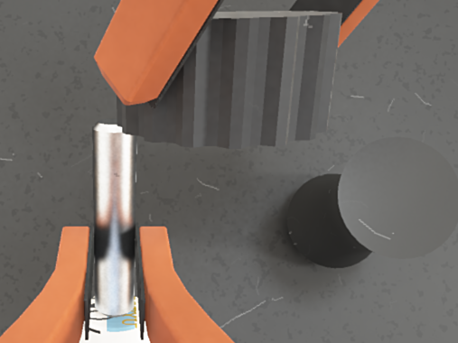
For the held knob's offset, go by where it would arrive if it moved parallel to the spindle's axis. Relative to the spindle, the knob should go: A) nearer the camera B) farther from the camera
B
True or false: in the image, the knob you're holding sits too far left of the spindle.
False
